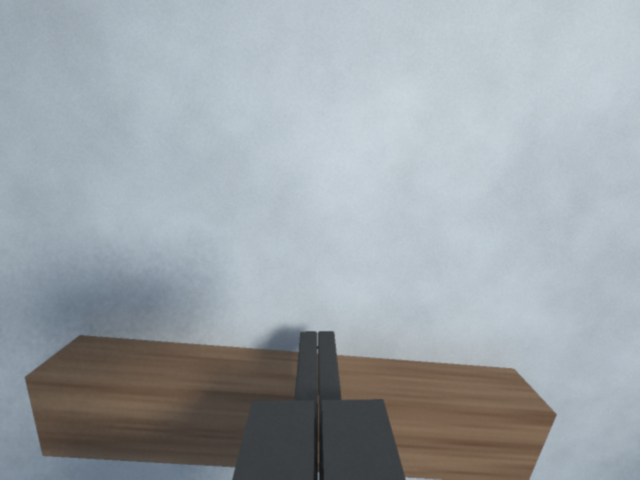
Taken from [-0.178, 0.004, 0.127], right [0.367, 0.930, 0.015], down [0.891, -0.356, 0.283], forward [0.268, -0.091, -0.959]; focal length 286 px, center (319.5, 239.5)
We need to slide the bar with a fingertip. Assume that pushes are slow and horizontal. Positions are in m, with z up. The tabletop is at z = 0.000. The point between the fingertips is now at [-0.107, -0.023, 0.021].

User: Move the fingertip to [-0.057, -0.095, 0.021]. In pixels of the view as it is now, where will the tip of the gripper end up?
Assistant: [221, 467]

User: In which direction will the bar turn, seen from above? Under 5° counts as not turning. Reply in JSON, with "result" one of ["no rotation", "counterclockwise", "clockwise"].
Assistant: {"result": "counterclockwise"}

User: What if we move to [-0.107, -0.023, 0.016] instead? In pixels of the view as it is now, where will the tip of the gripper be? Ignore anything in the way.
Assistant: [317, 333]

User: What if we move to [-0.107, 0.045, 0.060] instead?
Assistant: [545, 347]
